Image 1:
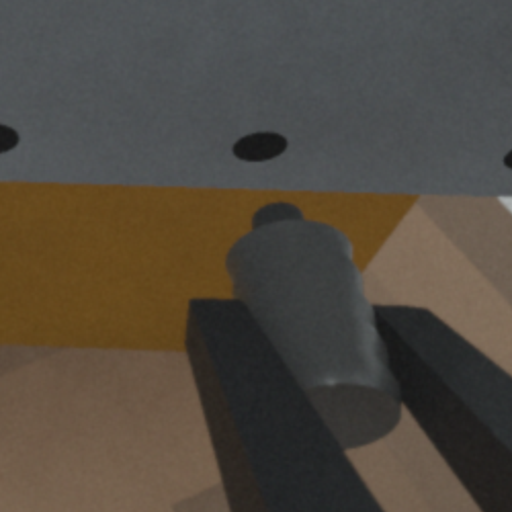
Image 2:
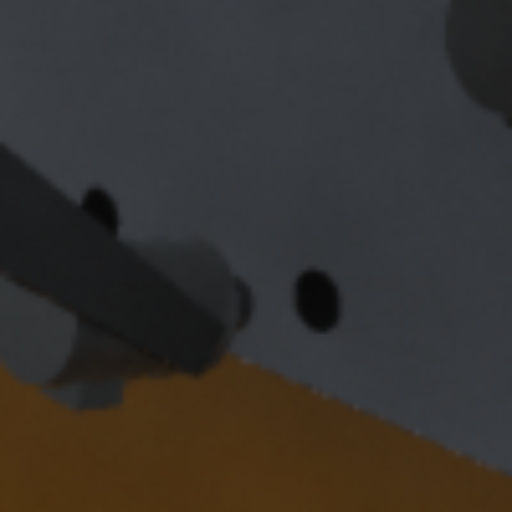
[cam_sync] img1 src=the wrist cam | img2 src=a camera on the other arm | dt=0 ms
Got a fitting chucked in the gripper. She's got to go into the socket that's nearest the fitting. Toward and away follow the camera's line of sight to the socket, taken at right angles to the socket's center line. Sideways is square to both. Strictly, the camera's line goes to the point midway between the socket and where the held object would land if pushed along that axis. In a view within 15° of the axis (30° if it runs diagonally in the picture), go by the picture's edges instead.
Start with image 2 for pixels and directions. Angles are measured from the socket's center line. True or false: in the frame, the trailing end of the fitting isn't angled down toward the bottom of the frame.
True

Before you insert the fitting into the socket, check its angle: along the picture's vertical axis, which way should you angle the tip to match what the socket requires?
Up

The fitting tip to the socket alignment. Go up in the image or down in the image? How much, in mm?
Down, 2.7 mm

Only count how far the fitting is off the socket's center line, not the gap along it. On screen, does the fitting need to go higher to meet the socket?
No

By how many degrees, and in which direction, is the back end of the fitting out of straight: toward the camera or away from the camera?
3.3°, toward the camera

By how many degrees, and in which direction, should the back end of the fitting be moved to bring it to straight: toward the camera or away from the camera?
3.3°, away from the camera

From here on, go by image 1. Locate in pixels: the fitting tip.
(276, 218)

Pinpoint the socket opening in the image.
(259, 147)

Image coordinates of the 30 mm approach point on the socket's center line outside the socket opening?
(302, 337)

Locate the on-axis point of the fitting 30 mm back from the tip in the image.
(331, 418)

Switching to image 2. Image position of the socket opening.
(317, 301)

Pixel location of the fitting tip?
(233, 303)

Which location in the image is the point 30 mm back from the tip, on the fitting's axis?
(32, 315)

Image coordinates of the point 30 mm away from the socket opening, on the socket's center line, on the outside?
(134, 359)

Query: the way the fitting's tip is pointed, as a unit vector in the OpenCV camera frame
[0.60, -0.15, 0.79]

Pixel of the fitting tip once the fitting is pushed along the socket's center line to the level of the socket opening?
(313, 279)

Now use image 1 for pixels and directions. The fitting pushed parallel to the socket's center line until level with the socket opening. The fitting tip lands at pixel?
(258, 136)
